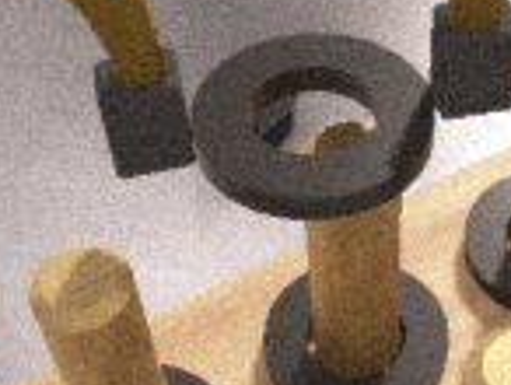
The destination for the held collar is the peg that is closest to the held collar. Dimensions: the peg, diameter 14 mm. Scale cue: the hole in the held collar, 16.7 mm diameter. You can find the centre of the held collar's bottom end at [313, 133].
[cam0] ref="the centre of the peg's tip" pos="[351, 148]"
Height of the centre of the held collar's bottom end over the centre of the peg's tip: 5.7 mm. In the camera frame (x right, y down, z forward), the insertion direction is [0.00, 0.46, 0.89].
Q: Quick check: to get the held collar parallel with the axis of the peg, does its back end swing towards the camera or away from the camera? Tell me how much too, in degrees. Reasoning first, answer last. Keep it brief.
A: Lower end at [313, 133]
10 mm back along its center line: [311, 75]
If it were straight, that would be at [310, 79]
The difference has a component of 3.6 px away from the camera
At about 5.64 px/mm, that's 3.6 / 5.64 = 0.6 mm
Its back end leans asin(0.6 / 10) = 3° that way, so its lower end points towards the camera
Answer: towards, 3°
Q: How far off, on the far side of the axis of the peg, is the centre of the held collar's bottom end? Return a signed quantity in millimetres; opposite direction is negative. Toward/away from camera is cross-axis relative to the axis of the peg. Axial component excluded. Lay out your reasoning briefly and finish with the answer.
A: Lower end at [313, 133], peg at [351, 148]
Gap along the axis ≈ 5.7 mm
Pushed straight on, it lands at [315, 162]
Its miss has a component of 12.6 px towards the camera
Scale that way ≈ 5.56 px/mm
Offset = 12.6 / 5.56 = 2.3 mm
Answer: -2.3
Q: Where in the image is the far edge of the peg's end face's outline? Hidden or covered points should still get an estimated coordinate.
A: [349, 121]
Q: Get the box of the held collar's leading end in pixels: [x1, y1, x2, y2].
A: [193, 57, 434, 222]
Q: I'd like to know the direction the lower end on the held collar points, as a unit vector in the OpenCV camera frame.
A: [-0.02, 0.51, 0.86]
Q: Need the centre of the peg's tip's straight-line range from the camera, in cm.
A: 15.9 cm
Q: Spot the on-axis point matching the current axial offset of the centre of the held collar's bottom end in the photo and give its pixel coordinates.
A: [350, 119]
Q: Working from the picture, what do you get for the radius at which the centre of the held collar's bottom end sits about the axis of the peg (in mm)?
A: 5.3 mm
